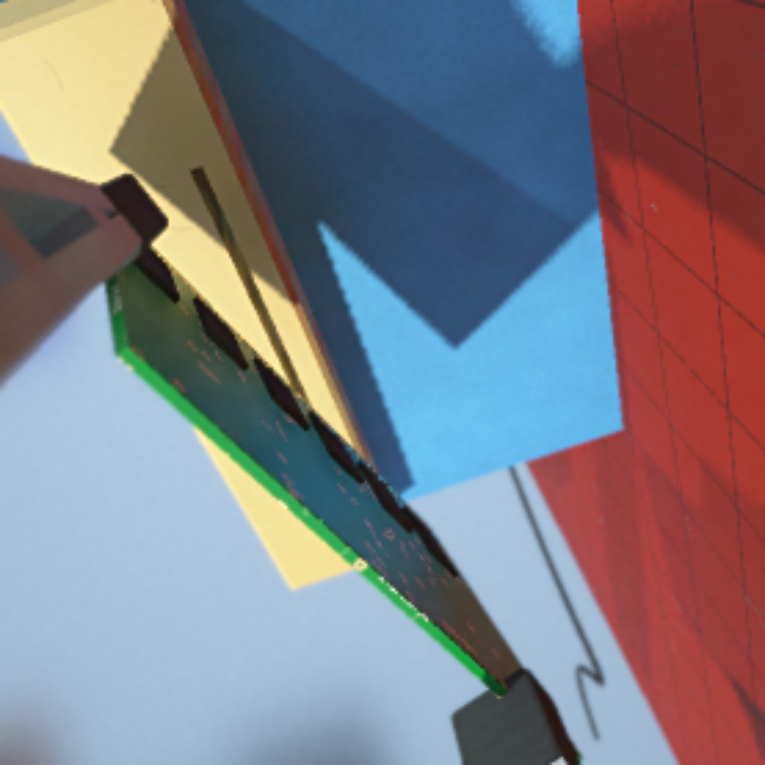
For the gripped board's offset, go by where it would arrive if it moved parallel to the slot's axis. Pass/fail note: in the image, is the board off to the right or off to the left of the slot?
Off to the left
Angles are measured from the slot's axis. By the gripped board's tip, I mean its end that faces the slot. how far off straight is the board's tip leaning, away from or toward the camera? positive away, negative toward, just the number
+13.0°
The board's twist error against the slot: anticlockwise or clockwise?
The twist error is anticlockwise.
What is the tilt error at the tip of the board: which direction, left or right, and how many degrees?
Left, 9.5°
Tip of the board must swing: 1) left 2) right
2
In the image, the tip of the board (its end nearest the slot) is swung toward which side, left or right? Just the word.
left
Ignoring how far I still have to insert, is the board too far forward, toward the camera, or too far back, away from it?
It's too far forward.
